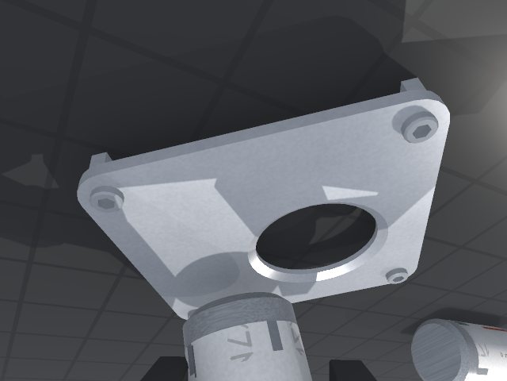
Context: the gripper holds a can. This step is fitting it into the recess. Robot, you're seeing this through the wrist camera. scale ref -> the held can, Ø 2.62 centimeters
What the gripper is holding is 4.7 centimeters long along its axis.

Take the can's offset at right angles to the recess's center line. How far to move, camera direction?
9.2 mm toward the camera.
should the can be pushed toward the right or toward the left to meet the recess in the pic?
toward the right
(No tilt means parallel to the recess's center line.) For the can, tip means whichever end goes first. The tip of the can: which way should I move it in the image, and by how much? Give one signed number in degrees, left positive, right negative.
-4°
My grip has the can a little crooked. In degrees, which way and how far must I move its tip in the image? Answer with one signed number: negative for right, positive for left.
-4°
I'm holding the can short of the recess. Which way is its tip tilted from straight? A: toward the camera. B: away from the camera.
A
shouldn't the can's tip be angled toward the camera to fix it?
no
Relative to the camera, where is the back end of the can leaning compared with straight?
Away from the camera
